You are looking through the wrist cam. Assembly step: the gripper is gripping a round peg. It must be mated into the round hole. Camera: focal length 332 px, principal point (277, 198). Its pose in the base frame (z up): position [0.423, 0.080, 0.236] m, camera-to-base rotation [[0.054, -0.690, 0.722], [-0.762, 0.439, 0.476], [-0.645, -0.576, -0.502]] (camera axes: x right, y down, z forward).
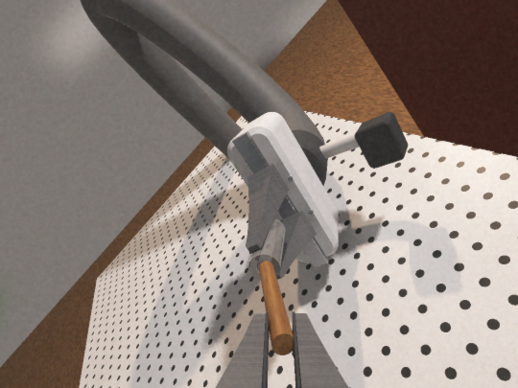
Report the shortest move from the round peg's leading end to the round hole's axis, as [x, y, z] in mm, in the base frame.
[-3.2, 7.8, -5.2]

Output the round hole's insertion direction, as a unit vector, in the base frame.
[0.94, 0.19, -0.28]

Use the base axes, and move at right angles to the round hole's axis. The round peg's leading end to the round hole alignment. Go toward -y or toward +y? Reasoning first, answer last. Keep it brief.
Move to the right ≈ -1.0 mm, along [-0.09, -0.66, -0.74]
Move further from the camera ≈ 9.9 mm, along [-0.33, 0.72, -0.61]
y: -1.0 × -0.66 + 9.9 × 0.72 = 7.8 mm
Final answer: +y

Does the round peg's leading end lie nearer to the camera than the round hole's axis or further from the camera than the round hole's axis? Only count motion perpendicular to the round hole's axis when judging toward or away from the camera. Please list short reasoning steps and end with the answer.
Tip at (266, 268), round hole at (264, 268)
Gap along the axis ≈ 13.1 mm
Pushed straight in, it lands at (268, 254)
Its miss has a component of 13.8 px nearer to the camera
Scale that way ≈ 1.4 px/mm
Offset = 13.8 / 1.4 = 9.9 mm
Final answer: nearer

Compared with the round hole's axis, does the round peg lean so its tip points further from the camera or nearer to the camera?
further

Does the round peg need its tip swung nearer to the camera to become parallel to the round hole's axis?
yes

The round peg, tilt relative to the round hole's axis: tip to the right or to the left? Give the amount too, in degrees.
9° left
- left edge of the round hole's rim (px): (256, 266)
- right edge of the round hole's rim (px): (272, 269)
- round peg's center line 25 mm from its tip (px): (270, 287)
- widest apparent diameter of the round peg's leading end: 15 px
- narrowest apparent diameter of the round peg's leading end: 14 px
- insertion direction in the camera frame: [0.09, -0.40, 0.91]
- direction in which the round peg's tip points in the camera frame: [-0.11, -0.16, 0.98]
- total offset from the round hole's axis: 9.9 mm
